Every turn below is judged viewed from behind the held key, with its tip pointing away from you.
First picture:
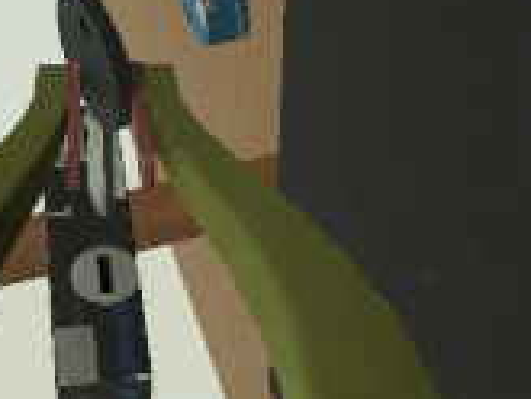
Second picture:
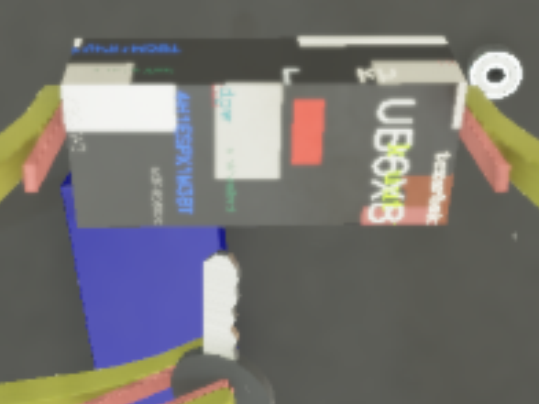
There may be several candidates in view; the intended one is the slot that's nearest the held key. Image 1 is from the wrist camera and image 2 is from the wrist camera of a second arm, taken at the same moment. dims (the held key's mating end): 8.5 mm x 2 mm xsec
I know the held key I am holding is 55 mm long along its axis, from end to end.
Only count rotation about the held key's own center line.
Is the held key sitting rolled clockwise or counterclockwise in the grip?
Counterclockwise
